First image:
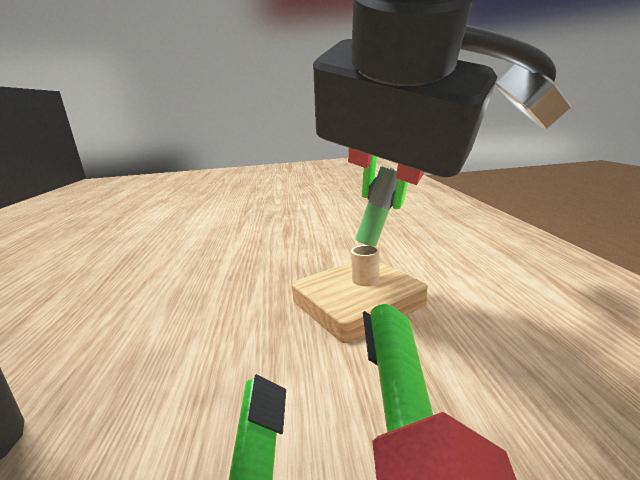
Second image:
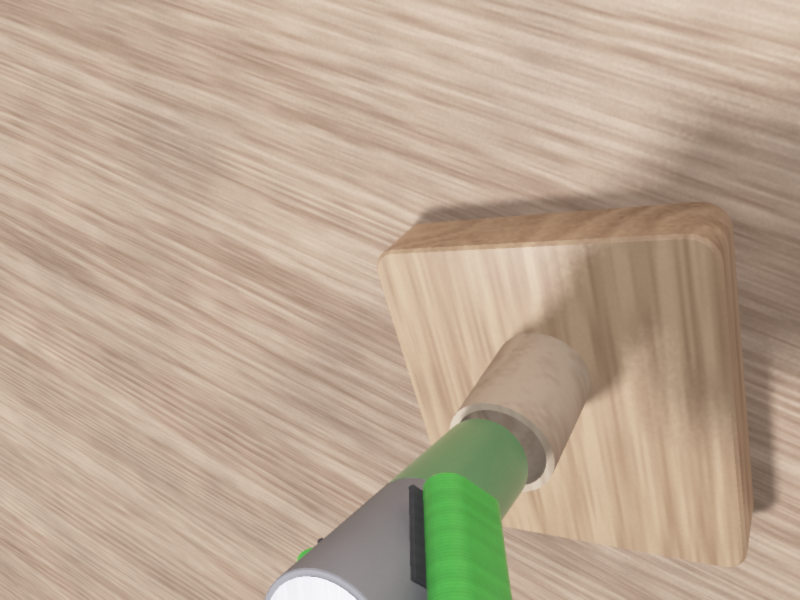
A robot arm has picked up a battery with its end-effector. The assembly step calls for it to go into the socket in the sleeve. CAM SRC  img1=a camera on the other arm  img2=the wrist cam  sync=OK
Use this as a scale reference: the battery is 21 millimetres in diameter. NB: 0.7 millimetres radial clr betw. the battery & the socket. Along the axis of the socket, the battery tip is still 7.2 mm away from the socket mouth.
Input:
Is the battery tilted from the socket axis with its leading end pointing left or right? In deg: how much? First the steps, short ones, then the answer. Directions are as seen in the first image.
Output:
Leading end at (365, 242)
50 mm back along its center line: (384, 191)
If it were straight, that would be at (364, 189)
The difference has a component of 19.9 px right
At about 1.14 px/mm, that's 19.9 / 1.14 = 17.5 mm
Its rear end leans asin(17.5 / 50) = 20° that way, so its leading end points left
Final answer: 20° left
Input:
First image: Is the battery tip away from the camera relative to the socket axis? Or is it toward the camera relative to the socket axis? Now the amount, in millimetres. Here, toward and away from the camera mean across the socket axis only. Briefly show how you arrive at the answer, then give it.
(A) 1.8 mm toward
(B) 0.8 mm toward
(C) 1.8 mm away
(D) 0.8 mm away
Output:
The first image: leading end at (365, 242), socket at (365, 250)
The second image: leading end at (483, 462), socket at (500, 448)
Let g be the gap along the axis, d the offset away from the first image's camera, and s the offset to the right in the first image
s ≈ 0.7 mm
In the first image it looks 7.3 mm out along the axis: 0.92 g + 0.39 d = 7.3
In the second image it looks -1.7 mm across the axis (right is positive): -1.0 d + 0.1 s = -1.7
Solving: g = 7.2 mm, d = 1.8 mm
Final answer: C
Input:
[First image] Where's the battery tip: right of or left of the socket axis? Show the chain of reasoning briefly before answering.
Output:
Leading end at (365, 242), socket at (365, 250)
Gap along the axis ≈ 7.2 mm
Pushed straight in, it lands at (365, 249)
Its miss has a component of 0.7 px right
Scale that way ≈ 1.08 px/mm
Offset = 0.7 / 1.08 = 0.6 mm
Final answer: right
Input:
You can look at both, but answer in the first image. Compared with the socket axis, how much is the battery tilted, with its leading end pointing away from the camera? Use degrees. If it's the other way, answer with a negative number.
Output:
-7
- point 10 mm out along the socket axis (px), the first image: (364, 240)
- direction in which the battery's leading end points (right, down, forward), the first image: [-0.30, 0.92, 0.26]
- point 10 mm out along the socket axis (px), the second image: (484, 477)
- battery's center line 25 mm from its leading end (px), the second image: (442, 507)
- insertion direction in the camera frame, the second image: [0.48, -0.49, 0.73]
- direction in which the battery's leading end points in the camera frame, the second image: [0.43, -0.15, 0.89]
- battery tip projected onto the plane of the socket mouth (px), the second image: (494, 442)
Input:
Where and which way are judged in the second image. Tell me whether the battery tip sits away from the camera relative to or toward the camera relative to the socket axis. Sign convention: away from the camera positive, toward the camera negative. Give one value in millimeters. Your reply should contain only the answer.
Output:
-0.8
